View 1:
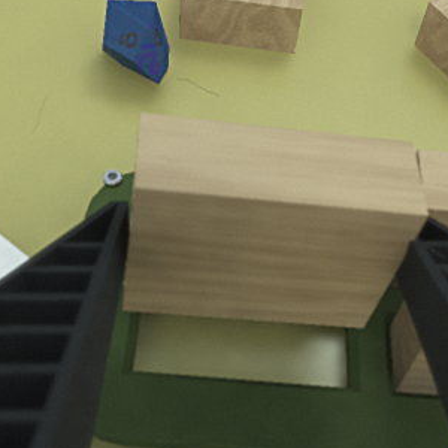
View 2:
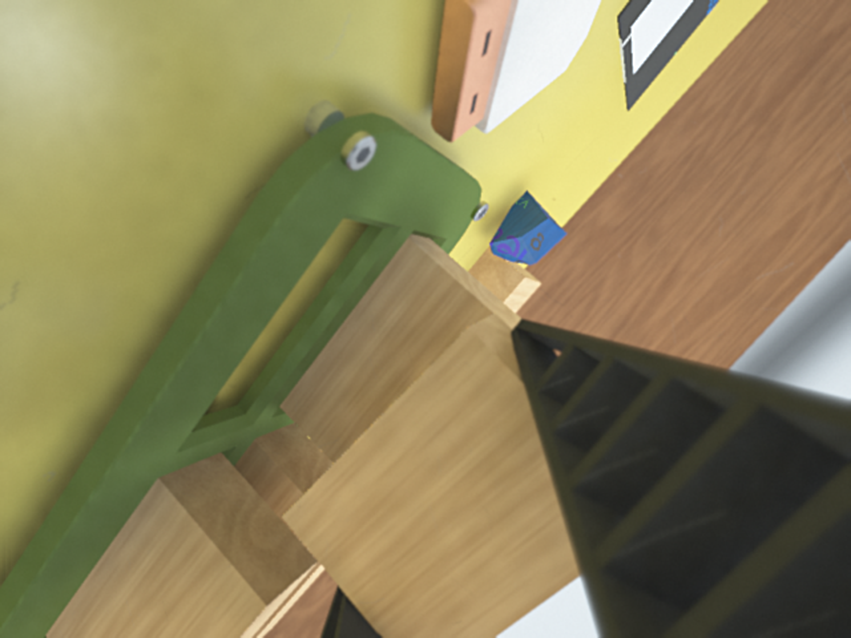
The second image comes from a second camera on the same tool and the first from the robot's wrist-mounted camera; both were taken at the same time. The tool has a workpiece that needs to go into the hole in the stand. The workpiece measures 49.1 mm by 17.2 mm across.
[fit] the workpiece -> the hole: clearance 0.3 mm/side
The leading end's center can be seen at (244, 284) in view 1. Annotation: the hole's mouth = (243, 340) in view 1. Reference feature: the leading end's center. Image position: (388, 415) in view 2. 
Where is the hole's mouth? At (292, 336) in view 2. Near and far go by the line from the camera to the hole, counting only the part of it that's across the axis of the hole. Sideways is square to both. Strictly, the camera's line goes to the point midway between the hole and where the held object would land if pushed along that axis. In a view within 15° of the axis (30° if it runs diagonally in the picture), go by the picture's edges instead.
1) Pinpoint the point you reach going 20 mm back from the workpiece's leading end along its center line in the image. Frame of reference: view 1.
(263, 224)

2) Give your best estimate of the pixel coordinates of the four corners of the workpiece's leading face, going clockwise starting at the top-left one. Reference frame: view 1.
(128, 241), (354, 260), (363, 328), (122, 310)

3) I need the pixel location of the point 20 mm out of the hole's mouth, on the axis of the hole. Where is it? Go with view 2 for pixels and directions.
(367, 412)

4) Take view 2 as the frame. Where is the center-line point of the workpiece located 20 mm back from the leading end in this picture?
(467, 502)

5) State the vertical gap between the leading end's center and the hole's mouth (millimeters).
22.9

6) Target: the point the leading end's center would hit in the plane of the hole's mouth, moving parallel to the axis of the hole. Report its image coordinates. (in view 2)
(300, 328)

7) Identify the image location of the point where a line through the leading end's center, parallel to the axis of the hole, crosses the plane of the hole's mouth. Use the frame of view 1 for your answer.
(235, 335)

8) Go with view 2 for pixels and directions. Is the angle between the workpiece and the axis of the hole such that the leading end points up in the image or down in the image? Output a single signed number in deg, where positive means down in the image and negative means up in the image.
-3

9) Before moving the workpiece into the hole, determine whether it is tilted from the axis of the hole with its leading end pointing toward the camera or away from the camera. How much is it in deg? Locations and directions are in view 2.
4 degrees toward

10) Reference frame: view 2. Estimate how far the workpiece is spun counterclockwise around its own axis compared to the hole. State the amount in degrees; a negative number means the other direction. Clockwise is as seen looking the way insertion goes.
3
